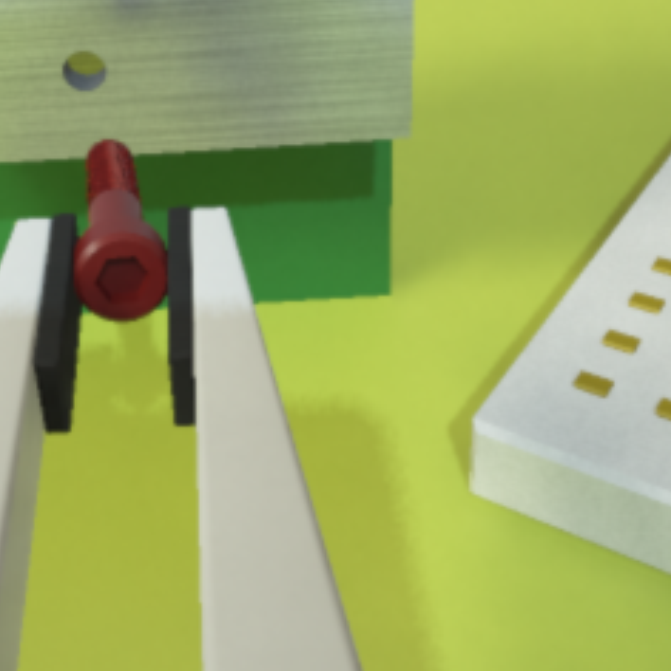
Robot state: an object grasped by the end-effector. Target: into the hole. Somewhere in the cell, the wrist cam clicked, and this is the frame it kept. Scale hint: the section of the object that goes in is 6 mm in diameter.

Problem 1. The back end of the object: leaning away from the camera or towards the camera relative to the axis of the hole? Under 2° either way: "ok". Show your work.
Leading end at (109, 161)
30 mm back along its center line: (119, 253)
If it were straight, that would be at (94, 301)
The difference has a component of 47.3 px towards the camera
At about 8.34 px/mm, that's 47.3 / 8.34 = 5.7 mm
Its back end leans asin(5.7 / 30) = 11° that way, so its leading end points away from the camera
Final answer: Towards
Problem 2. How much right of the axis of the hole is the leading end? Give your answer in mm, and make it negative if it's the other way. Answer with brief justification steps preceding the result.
Leading end at (109, 161), hole at (84, 71)
Gap along the axis ≈ 27.1 mm
Pushed straight in, it lands at (118, 71)
Its miss has a component of 34.0 px right
Scale that way ≈ 7.05 px/mm
Offset = 34.0 / 7.05 = 4.8 mm
Final answer: +4.8
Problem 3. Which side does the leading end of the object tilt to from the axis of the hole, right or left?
Left
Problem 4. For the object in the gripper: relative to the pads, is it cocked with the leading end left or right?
Left
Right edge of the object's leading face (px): (132, 163)
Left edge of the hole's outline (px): (62, 68)
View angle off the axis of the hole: 24°
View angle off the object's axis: 18°
